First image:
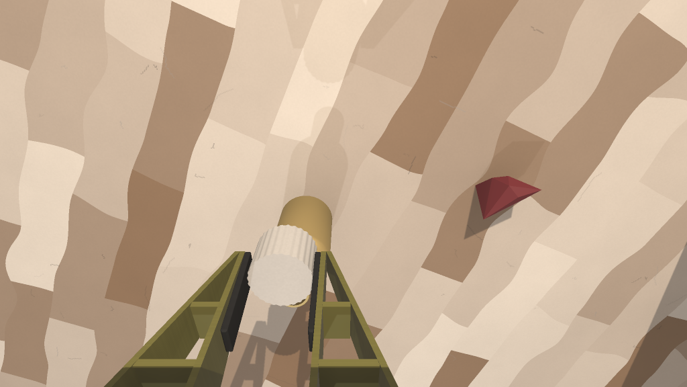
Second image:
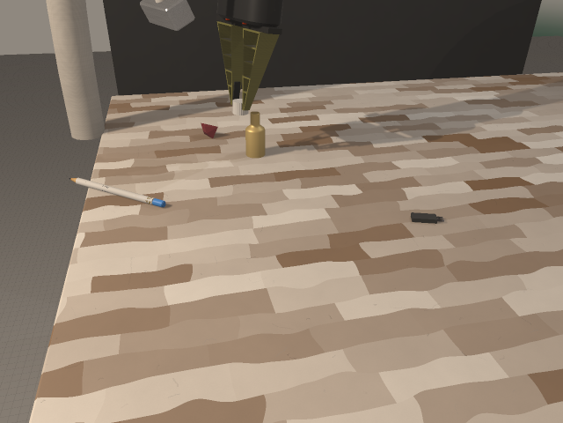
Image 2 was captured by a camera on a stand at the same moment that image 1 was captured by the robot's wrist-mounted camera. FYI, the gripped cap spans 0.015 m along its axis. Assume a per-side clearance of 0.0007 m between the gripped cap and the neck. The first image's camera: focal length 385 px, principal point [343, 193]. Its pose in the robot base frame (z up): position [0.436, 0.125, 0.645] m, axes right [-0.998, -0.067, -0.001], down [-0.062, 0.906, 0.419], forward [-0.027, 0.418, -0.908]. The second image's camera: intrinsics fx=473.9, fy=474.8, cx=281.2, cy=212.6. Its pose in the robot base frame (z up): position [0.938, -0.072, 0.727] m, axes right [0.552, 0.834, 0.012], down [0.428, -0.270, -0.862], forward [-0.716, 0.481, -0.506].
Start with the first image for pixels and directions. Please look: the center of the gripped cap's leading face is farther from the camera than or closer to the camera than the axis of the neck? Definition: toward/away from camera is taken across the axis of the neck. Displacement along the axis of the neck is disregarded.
Closer

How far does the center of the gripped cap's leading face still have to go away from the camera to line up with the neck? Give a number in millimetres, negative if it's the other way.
20.3

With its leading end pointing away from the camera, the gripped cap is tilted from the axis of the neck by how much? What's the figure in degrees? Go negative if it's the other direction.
-3

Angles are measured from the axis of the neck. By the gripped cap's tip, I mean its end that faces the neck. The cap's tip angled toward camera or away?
toward

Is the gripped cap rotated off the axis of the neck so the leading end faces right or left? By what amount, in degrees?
Left, 1°

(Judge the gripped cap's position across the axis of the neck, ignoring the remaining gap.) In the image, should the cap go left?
No
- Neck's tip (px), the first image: [292, 294]
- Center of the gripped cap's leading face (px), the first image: [287, 250]
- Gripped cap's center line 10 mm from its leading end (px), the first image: [283, 270]
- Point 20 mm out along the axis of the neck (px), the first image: [284, 337]
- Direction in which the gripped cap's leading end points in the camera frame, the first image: [0.00, -0.46, 0.89]
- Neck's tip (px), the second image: [254, 112]
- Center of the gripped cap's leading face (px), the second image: [240, 112]
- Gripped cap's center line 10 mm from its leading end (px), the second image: [240, 104]
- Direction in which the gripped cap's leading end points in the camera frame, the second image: [-0.05, 0.88, 0.48]
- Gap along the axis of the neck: 3.8 mm
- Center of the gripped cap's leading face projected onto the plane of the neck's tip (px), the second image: [240, 116]
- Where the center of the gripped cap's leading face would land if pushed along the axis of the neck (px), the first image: [289, 243]
